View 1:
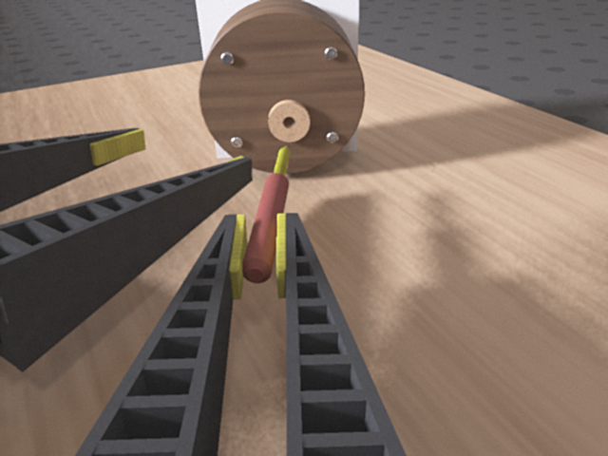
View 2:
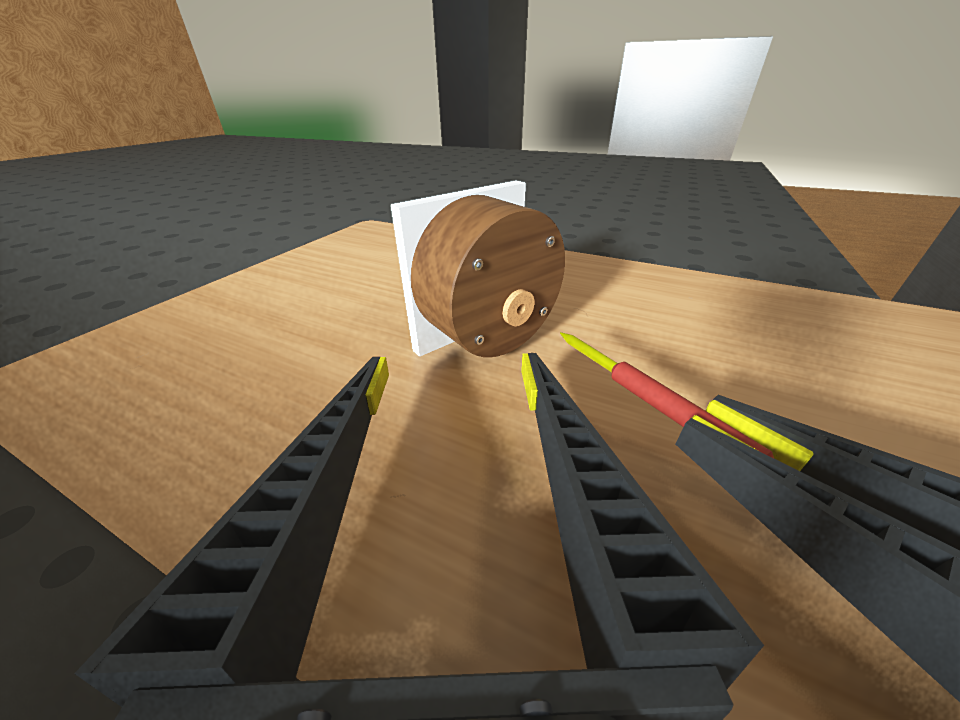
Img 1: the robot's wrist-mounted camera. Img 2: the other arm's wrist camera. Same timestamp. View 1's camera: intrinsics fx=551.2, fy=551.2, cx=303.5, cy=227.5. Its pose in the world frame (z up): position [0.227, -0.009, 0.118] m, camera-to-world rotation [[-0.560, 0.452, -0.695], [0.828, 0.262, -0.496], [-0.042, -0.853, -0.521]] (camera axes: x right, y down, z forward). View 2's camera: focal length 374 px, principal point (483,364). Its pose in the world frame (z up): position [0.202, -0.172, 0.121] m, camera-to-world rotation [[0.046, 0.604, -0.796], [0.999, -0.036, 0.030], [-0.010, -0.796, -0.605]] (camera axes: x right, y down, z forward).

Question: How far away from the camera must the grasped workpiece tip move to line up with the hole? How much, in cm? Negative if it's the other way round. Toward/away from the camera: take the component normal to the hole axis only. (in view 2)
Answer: +0.11

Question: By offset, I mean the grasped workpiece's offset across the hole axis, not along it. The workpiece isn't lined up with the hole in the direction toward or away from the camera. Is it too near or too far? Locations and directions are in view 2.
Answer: Too near

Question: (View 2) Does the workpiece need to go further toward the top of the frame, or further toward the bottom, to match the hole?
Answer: Further toward the top

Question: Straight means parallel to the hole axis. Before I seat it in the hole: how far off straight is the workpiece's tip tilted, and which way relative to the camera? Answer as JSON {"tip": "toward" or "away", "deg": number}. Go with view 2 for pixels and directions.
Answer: {"tip": "away", "deg": 5}

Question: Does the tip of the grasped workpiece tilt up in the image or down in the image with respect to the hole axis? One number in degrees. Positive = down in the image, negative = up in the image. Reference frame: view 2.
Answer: -3

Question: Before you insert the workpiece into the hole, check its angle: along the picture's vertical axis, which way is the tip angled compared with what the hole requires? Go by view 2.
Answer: Up

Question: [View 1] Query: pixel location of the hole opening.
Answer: (289,122)

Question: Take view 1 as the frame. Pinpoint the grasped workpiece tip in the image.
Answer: (286,146)

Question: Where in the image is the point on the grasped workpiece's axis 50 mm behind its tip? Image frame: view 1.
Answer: (271,206)

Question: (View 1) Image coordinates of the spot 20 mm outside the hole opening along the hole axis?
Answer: (289,140)

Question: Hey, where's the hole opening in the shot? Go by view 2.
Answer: (521,309)

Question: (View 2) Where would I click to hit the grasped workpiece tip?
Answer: (560,332)

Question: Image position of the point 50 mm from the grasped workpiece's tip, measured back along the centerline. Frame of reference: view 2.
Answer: (656,394)

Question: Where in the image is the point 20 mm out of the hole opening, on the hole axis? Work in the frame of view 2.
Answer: (551,325)

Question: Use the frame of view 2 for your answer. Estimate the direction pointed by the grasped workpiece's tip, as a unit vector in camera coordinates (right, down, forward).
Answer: [-0.54, -0.50, 0.68]

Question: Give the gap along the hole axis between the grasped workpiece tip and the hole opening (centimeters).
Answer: 2.68 cm

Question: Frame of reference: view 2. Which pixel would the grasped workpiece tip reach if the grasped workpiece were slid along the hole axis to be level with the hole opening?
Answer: (519,310)

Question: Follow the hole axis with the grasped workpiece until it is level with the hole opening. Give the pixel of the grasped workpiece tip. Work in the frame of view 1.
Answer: (286,122)

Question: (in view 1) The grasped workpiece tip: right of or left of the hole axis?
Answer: Left

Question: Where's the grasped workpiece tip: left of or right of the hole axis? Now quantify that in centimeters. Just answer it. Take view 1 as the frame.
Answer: Left, 0.13 cm

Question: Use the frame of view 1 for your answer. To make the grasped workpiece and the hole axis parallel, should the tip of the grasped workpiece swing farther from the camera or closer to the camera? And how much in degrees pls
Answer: 0°

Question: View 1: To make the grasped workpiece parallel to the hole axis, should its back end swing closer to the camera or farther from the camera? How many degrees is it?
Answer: 0°
